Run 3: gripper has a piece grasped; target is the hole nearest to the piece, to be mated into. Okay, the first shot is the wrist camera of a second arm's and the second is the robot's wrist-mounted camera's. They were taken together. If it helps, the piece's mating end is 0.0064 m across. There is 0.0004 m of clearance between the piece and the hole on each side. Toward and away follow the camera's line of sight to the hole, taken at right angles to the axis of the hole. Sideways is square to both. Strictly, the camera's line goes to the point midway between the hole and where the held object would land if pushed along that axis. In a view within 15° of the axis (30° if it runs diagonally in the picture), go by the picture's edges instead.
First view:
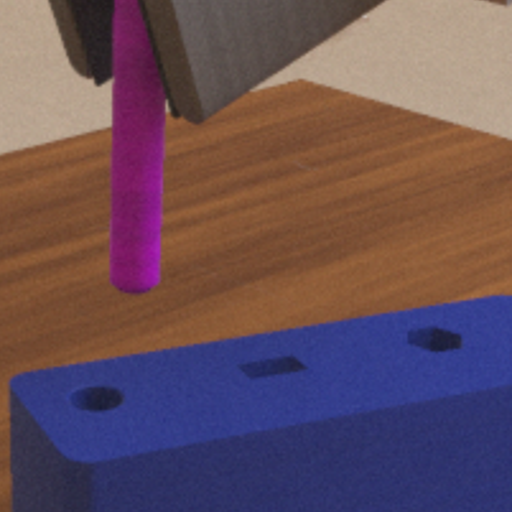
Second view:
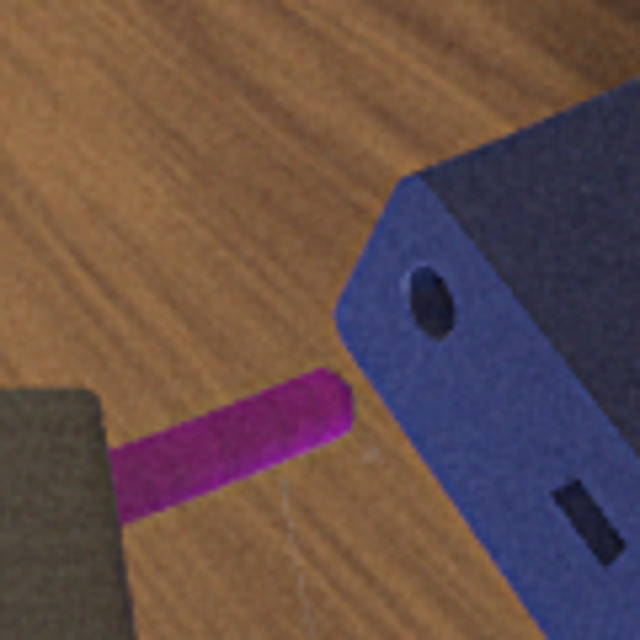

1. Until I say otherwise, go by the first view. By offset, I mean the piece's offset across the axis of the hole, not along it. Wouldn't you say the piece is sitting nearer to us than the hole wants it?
No
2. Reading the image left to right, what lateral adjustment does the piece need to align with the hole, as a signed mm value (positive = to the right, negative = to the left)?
-4.6 mm
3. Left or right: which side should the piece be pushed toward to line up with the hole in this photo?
left
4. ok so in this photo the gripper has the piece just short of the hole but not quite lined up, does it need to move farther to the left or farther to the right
farther to the left
